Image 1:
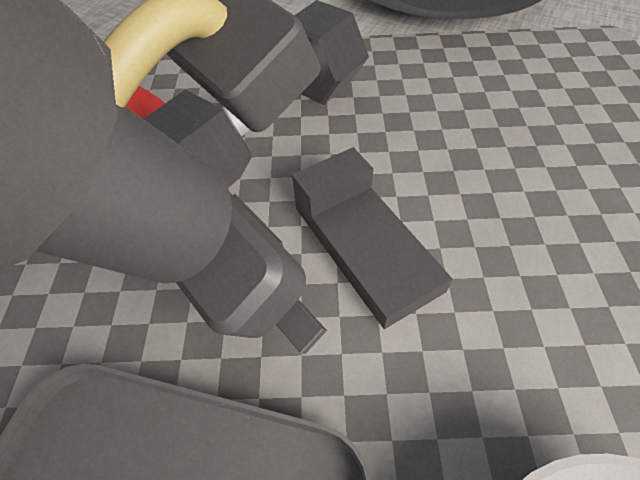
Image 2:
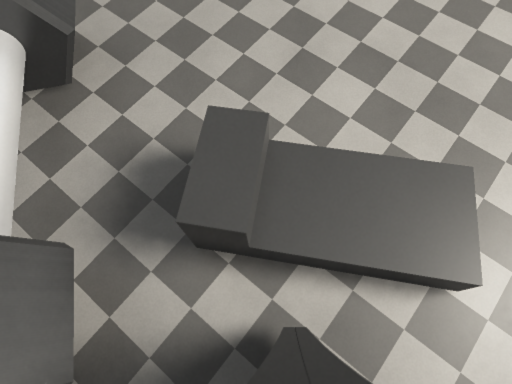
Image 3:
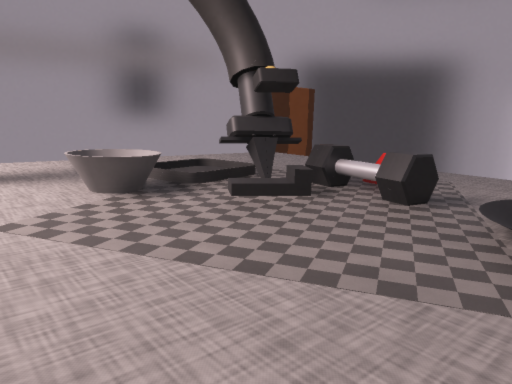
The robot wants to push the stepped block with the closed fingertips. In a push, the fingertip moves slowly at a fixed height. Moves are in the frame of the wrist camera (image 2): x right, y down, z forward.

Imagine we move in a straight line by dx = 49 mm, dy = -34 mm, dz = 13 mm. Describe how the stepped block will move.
It slides, and turns counterclockwise by about 15° (seen from above).
